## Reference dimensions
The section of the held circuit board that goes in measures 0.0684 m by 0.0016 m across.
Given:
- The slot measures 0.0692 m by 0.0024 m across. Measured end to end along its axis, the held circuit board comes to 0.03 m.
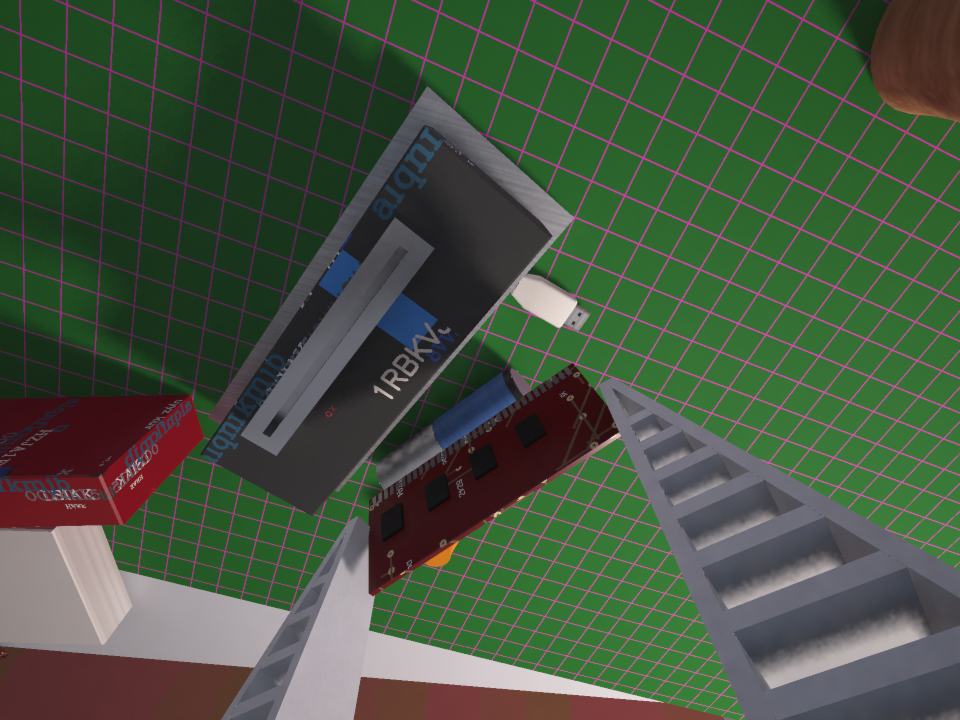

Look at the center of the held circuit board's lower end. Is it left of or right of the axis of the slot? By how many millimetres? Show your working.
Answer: Leading end at (469, 434), slot at (328, 350)
Gap along the axis ≈ 6.4 mm
Pushed straight in, it lands at (469, 422)
Its miss has a component of 155.2 px right
Scale that way ≈ 3.65 px/mm
Offset = 155.2 / 3.65 = 42.5 mm
Answer: 42.5 mm right
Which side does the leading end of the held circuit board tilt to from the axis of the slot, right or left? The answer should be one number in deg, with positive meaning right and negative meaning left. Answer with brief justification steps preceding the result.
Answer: Leading end at (469, 434)
30 mm back along its center line: (494, 515)
If it were straight, that would be at (467, 512)
The difference has a component of 26.6 px right
At about 4.48 px/mm, that's 26.6 / 4.48 = 5.9 mm
Its back end leans asin(5.9 / 30) = 11° that way, so its leading end points left
Answer: -11
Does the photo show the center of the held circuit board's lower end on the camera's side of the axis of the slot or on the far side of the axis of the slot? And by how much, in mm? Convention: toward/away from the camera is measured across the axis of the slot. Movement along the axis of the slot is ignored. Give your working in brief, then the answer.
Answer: Leading end at (469, 434), slot at (328, 350)
Gap along the axis ≈ 6.4 mm
Pushed straight in, it lands at (469, 422)
Its miss has a component of 30.8 px away from the camera
Scale that way ≈ 3.16 px/mm
Offset = 30.8 / 3.16 = 9.7 mm
Answer: 9.7 mm to the far side
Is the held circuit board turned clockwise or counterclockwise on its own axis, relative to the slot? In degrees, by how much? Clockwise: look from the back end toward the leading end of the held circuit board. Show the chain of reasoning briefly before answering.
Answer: Across its leading end, its midline runs from (374, 498) to (569, 367)
Matched to the slot, that would run from (400, 514) to (547, 344)
So it's rolled about 17° clockwise
Answer: 17° clockwise
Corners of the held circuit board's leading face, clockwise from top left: (372, 497), (568, 365), (570, 369), (376, 500)
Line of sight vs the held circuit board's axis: 38°
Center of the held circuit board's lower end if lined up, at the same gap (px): (321, 360)
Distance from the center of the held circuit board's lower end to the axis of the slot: 43.6 mm
